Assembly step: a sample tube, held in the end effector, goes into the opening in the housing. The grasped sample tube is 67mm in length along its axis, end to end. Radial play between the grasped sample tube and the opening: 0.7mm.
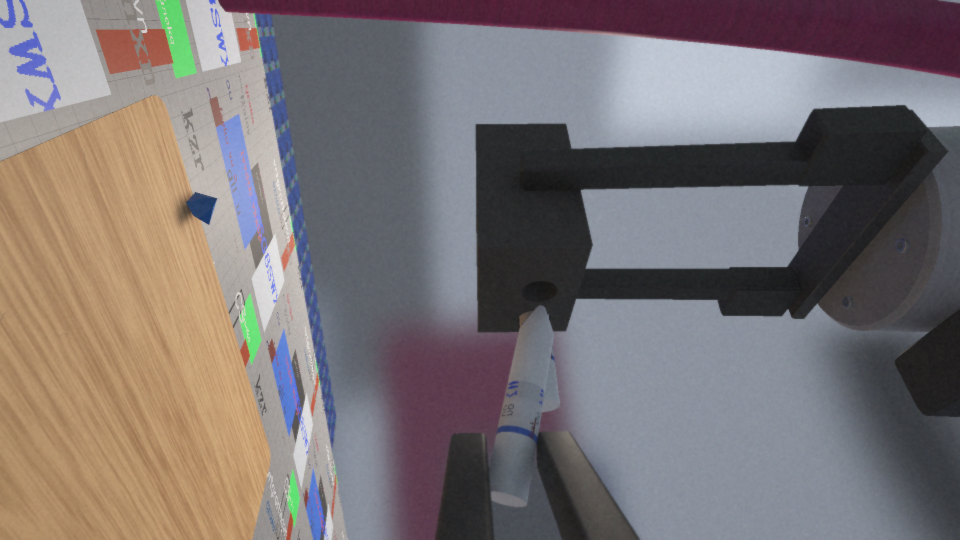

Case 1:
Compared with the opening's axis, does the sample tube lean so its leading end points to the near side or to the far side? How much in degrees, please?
far side, 5°
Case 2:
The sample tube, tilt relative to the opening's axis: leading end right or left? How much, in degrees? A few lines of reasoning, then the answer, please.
Leading end at [541, 308]
50 mm back along its center line: [516, 440]
If it were straight, that would be at [557, 447]
The difference has a component of 40.0 px left
At about 3.32 px/mm, that's 40.0 / 3.32 = 12.0 mm
Its rear end leans asin(12.0 / 50) = 14° that way, so its leading end points right
=> right, 14°
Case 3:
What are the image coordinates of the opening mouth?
[539, 291]
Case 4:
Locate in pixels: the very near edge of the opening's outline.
[538, 281]
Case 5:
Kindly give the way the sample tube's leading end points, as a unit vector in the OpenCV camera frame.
[0.23, -0.75, 0.62]
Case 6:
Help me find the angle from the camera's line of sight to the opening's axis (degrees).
56°
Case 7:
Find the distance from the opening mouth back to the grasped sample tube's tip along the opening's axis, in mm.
7.2 mm
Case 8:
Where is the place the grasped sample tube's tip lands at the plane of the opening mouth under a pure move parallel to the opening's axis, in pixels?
[539, 292]
